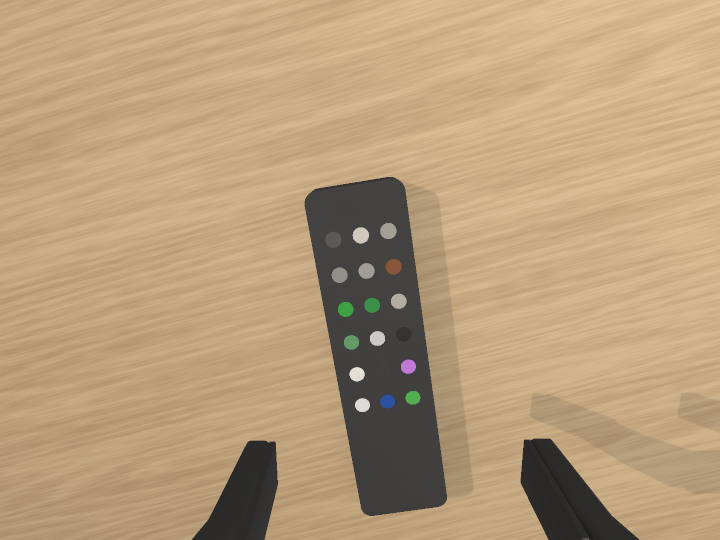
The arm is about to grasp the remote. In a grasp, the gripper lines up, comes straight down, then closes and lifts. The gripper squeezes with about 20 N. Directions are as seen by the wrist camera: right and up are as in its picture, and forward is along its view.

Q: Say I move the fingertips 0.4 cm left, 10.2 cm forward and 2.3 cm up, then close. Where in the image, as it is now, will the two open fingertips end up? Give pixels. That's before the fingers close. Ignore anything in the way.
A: (307, 326) and (440, 326)

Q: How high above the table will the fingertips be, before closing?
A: 0.8 cm

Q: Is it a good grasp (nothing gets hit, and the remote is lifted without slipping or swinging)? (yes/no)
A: yes

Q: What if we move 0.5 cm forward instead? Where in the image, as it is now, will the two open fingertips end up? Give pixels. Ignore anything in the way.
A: (280, 455) and (515, 453)

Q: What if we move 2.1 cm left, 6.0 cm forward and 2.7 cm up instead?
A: (249, 328) and (413, 327)

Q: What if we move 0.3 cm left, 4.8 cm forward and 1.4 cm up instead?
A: (290, 370) and (466, 368)

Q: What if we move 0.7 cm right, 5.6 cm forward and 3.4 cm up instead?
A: (320, 310) and (488, 309)

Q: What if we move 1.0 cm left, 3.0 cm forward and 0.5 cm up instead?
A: (262, 408) and (458, 407)

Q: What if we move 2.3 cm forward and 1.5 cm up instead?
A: (290, 383) and (496, 382)
